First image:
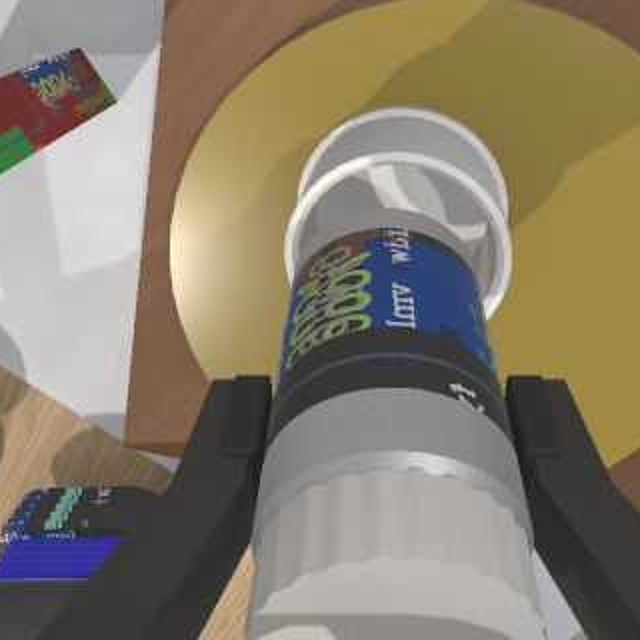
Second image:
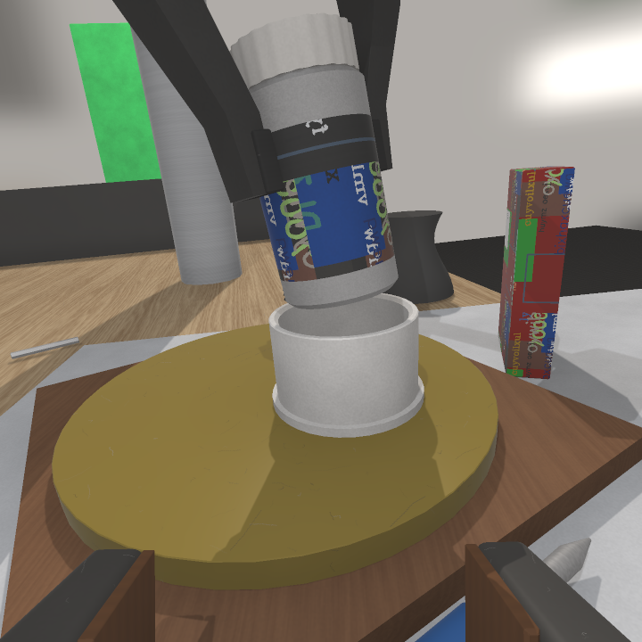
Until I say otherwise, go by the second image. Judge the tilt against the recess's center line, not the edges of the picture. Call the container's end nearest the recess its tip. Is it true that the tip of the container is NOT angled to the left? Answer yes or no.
yes

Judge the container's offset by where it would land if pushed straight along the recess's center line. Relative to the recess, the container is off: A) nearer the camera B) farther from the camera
B

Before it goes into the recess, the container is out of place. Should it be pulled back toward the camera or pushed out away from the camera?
Pulled back

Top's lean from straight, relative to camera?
3° away from the camera.

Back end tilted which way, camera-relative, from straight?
Away from the camera.
